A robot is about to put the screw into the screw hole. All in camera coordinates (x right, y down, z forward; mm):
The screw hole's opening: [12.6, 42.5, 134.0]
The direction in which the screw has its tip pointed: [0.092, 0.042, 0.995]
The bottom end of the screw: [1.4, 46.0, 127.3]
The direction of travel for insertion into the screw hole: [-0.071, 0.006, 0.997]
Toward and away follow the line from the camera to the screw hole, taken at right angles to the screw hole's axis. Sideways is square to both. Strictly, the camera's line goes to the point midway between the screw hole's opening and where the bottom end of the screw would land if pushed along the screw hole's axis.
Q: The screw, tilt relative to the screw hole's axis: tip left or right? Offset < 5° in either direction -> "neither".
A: right
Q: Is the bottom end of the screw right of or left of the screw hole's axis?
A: left
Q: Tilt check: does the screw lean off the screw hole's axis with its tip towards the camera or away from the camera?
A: away
